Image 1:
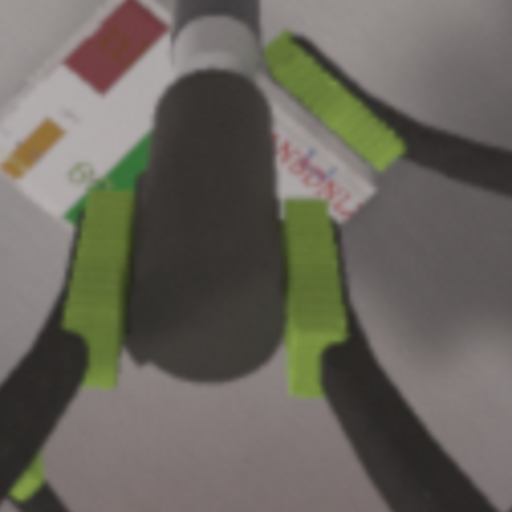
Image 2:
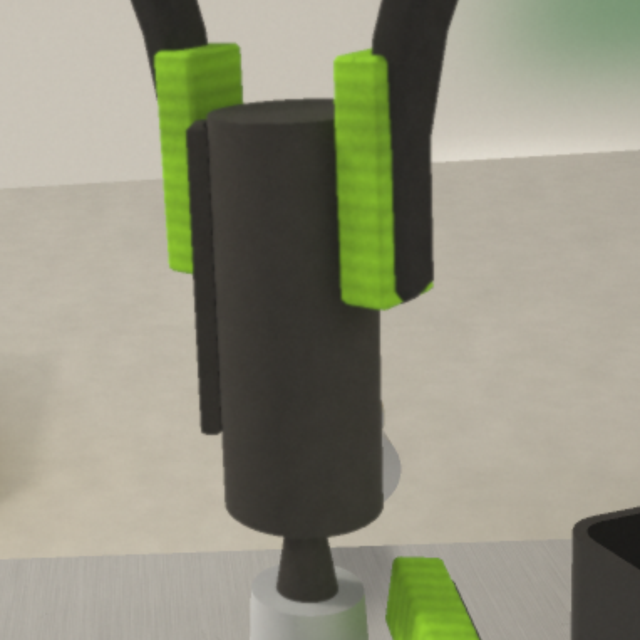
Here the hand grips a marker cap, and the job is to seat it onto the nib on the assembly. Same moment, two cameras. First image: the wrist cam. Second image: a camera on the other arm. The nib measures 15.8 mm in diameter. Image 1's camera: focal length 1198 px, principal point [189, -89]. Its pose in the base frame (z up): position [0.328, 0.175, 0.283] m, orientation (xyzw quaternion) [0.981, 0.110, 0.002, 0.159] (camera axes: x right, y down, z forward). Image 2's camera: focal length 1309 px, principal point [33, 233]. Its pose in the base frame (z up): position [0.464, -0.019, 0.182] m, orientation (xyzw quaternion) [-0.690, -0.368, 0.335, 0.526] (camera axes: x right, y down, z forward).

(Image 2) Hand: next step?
It's lined up and straight, so slide it straight on.

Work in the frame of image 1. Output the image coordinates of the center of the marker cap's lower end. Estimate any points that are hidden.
[213, 122]

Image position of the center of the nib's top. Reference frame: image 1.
[214, 115]

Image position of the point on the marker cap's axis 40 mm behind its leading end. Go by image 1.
[208, 269]

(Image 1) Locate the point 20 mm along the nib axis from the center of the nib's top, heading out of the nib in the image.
[212, 179]

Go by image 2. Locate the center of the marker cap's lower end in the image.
[303, 504]

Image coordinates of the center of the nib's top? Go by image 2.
[305, 521]

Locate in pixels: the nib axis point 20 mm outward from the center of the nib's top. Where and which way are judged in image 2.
[300, 371]

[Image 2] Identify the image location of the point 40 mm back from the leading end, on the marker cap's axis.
[293, 193]

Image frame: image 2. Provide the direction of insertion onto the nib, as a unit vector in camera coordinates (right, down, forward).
[0.08, 0.97, 0.22]

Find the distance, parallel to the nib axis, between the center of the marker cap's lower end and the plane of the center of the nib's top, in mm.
2.3 mm

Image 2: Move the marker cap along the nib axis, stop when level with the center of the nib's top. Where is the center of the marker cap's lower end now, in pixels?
[303, 521]

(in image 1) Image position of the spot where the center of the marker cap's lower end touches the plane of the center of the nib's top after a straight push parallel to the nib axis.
[213, 115]

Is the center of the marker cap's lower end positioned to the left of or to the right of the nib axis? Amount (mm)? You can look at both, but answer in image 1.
left, 0.2 mm
